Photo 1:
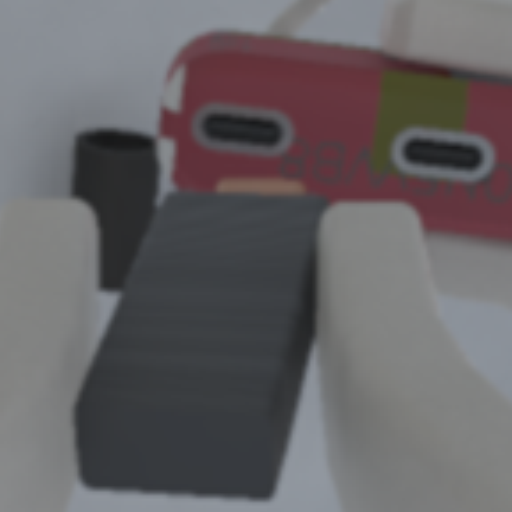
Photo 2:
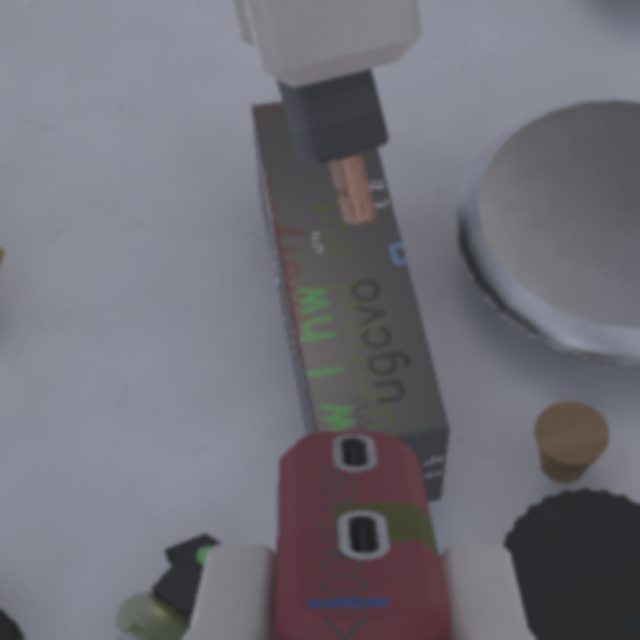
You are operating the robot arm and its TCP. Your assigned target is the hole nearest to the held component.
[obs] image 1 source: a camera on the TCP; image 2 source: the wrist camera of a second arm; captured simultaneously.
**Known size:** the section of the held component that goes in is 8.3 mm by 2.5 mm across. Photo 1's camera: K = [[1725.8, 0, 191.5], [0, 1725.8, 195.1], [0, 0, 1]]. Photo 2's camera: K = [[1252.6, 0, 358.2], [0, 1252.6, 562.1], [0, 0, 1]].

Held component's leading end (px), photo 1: [262, 190]
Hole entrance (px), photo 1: [242, 129]
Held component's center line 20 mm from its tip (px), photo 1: [222, 307]
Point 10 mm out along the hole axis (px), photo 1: [243, 151]
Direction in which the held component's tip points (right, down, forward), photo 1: [0.19, -0.47, 0.86]
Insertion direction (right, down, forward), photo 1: [0.02, -0.25, 0.97]
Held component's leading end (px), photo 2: [360, 220]
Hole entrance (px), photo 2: [354, 452]
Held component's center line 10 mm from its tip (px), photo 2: [335, 125]
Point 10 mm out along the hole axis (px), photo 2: [354, 372]
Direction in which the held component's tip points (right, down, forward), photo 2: [0.27, 0.90, 0.34]
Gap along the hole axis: 27.6 mm
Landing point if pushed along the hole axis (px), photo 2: [360, 457]
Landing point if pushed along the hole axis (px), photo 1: [257, 125]
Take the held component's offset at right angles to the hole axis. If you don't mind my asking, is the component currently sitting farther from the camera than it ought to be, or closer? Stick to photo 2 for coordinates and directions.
closer
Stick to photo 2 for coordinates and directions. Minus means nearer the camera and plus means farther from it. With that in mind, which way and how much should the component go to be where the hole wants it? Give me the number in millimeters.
+1.5 mm
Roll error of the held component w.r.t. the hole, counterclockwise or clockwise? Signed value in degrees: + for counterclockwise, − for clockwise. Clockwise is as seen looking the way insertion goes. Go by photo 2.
10
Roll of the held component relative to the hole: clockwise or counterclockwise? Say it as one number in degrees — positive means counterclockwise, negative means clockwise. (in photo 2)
10
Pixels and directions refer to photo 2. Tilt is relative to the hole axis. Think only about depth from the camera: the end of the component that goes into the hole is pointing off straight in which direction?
Toward the camera
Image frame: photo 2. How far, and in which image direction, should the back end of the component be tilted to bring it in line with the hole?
15° to the right
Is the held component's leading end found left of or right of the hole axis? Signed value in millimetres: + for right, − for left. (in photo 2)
0.7
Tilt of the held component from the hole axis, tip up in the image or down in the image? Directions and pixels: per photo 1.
Up
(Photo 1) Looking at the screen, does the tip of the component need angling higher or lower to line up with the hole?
Lower
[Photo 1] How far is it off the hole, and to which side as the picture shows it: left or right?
1.6 mm to the right
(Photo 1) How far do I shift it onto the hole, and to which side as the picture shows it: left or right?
1.6 mm to the left
